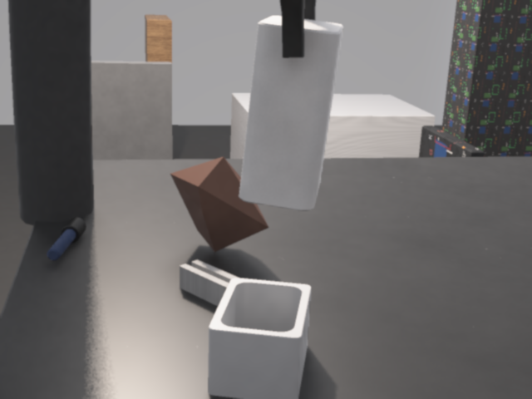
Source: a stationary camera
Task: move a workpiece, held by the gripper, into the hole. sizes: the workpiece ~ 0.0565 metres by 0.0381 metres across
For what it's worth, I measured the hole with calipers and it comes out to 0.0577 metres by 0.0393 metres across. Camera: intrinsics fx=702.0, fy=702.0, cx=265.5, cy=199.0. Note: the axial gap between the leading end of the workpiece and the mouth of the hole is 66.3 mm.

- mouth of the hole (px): [263, 305]
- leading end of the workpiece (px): [281, 190]
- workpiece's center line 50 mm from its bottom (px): [293, 97]
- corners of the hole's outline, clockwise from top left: [237, 280], [303, 287], [293, 333], [217, 325]
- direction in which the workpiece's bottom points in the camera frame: [-0.12, 0.94, 0.32]
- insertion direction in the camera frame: [-0.04, 0.95, 0.30]
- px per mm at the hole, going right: 1.8
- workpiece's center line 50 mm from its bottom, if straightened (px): [285, 96]
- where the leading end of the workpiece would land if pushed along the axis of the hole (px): [275, 304]
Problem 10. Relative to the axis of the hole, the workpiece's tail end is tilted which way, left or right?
right
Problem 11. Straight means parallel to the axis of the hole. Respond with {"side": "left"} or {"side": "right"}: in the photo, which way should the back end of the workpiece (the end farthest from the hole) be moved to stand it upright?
{"side": "left"}
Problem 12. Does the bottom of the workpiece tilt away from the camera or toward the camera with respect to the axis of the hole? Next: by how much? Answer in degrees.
away, 1°
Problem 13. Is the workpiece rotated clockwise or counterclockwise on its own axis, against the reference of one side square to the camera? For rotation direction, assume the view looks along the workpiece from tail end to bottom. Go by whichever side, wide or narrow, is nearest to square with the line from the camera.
clockwise
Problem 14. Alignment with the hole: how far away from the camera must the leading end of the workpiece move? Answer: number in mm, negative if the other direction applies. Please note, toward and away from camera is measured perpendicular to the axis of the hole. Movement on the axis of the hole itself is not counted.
-1.8
